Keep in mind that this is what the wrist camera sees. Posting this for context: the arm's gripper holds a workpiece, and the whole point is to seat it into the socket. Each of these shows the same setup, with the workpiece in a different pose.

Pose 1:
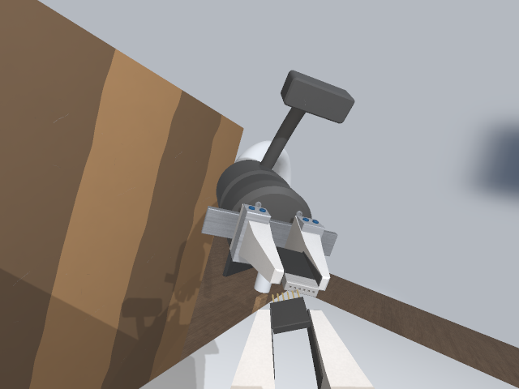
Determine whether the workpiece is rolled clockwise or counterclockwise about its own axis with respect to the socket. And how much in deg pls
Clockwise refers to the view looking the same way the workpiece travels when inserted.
Counterclockwise, 28°

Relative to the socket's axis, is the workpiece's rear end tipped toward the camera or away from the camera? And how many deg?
Away, 1°

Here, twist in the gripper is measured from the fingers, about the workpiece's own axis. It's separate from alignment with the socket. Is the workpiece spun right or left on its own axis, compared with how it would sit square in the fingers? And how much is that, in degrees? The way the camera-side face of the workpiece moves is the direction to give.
Left, 13°

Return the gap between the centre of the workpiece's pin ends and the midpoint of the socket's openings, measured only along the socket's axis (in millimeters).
1.5 mm

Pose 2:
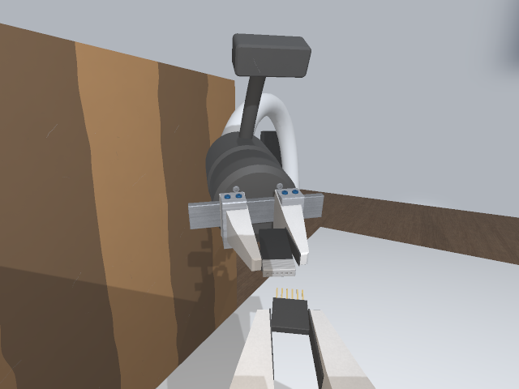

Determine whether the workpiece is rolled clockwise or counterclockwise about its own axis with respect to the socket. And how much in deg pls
0°

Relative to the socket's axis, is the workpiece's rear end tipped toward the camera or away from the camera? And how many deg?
Toward, 2°

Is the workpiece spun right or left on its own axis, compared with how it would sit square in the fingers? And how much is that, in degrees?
0°

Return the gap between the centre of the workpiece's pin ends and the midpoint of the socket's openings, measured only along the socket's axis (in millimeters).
12.1 mm

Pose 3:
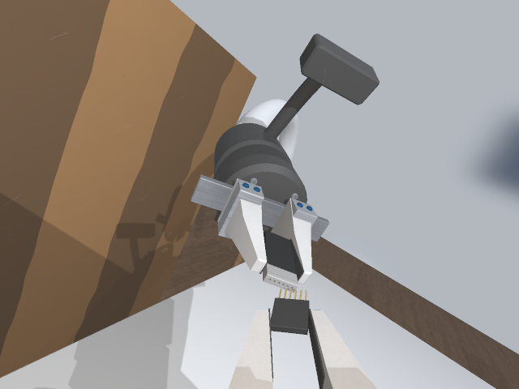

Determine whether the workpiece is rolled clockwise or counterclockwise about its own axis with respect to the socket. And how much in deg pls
Counterclockwise, 31°

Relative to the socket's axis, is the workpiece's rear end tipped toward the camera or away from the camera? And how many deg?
Toward, 2°

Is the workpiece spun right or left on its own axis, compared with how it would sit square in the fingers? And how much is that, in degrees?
Left, 6°

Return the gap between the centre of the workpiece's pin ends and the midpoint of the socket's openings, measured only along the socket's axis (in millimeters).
2.2 mm

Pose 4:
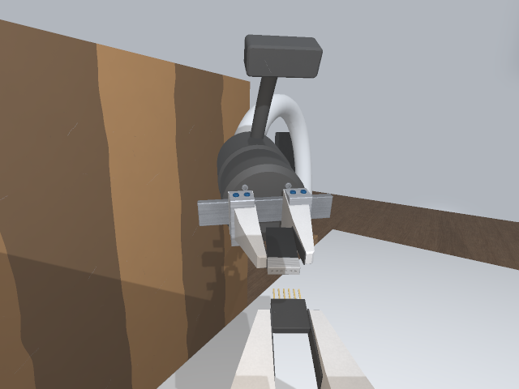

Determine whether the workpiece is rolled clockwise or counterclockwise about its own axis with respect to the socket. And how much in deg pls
0°

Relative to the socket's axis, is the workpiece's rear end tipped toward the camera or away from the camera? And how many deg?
0°

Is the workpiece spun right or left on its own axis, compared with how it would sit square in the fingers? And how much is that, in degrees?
0°

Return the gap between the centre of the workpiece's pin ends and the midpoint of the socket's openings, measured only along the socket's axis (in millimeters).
13.4 mm

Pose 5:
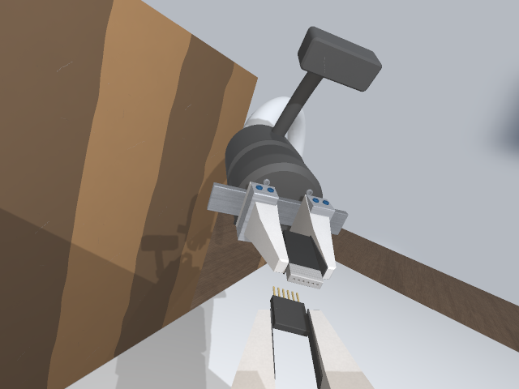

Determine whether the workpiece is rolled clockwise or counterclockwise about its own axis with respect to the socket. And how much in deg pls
Clockwise, 3°

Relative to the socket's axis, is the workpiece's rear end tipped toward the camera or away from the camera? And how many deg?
Toward, 2°

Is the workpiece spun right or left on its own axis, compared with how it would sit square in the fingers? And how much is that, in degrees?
Right, 19°

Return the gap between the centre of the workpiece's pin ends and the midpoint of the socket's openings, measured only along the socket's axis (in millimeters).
1.6 mm

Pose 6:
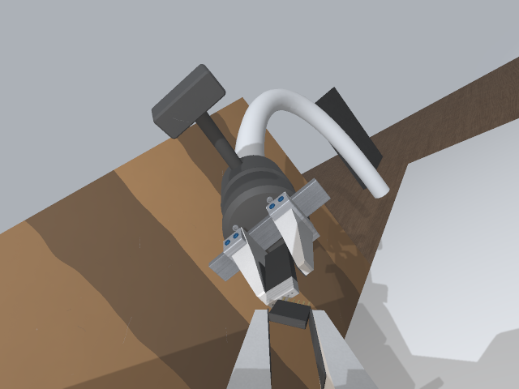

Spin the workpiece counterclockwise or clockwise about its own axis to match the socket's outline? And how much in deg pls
Counterclockwise, 40°

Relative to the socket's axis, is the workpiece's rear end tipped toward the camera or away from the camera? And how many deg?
Toward, 27°

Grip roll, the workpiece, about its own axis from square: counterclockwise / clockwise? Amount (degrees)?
Clockwise, 4°

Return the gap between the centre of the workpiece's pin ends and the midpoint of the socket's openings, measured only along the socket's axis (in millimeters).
2.9 mm

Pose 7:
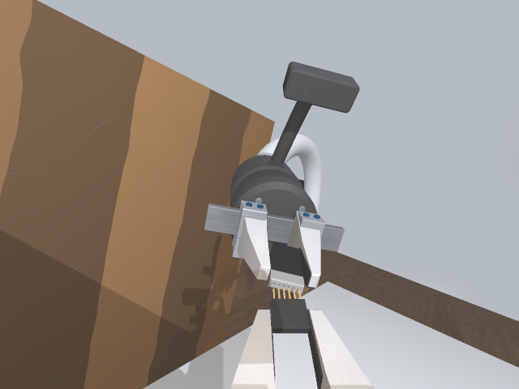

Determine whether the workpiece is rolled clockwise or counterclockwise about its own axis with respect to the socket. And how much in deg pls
Counterclockwise, 11°

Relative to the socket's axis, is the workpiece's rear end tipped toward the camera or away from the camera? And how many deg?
Away, 9°

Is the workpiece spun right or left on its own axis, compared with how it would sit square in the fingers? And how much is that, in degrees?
0°

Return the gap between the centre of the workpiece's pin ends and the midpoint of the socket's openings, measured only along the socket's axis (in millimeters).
2.0 mm

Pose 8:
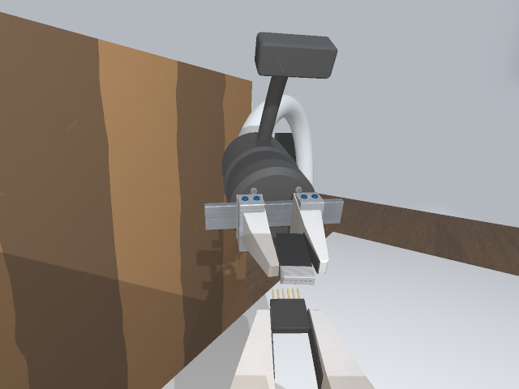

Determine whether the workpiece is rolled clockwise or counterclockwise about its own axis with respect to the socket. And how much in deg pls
Counterclockwise, 1°

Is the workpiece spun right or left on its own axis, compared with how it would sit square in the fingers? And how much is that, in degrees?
0°

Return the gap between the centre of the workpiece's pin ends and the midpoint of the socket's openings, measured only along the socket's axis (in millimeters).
5.3 mm
